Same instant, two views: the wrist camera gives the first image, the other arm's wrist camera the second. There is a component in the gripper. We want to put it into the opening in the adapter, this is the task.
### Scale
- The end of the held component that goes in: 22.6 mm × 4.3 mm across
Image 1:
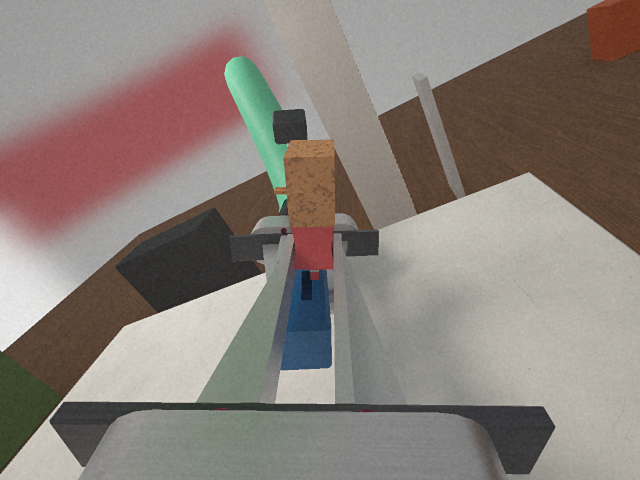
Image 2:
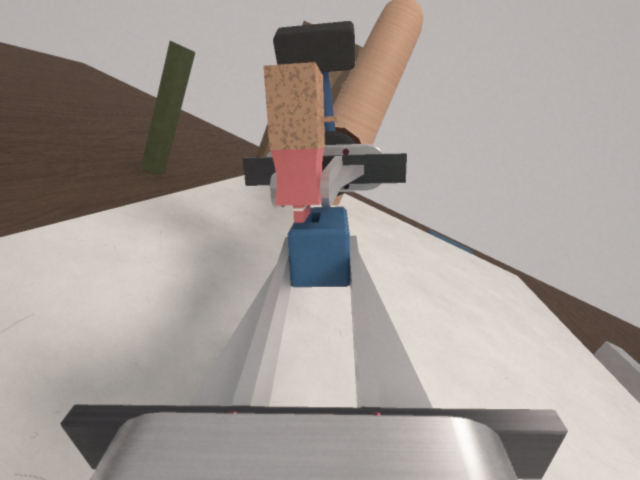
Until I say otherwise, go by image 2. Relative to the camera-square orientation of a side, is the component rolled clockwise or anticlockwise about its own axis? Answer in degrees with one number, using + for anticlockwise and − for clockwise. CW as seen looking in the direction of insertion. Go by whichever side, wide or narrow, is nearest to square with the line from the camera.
-10
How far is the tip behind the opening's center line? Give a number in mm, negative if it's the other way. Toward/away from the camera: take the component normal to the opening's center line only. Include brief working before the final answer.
Image 2: tip at (302, 217), opening at (314, 217)
Image 1: tip at (315, 267), opening at (306, 284)
Let g be the gap along the axis, d the offset away from image 2's camera, and s the offset to the right in image 2
s ≈ -6.0 mm
In image 2 it looks 0.2 mm out along the axis: 0.98 g + 0.22 d = 0.2
In image 1 it looks 8.8 mm out along the axis: 0.78 g - 0.62 d - 0.03 s = 8.8
Solving: g = 2.6 mm, d = -10.6 mm
So: -10.6
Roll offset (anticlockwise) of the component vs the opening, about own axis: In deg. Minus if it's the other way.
-4
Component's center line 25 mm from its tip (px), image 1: (314, 226)
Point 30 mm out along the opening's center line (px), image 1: (303, 233)
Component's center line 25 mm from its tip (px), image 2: (300, 164)
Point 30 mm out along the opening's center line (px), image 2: (312, 157)
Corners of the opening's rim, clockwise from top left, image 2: (311, 212), (321, 212), (318, 222), (307, 222)
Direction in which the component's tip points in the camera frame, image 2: [0.03, 0.96, 0.28]
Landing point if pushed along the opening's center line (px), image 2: (303, 222)
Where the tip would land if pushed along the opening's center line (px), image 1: (315, 271)
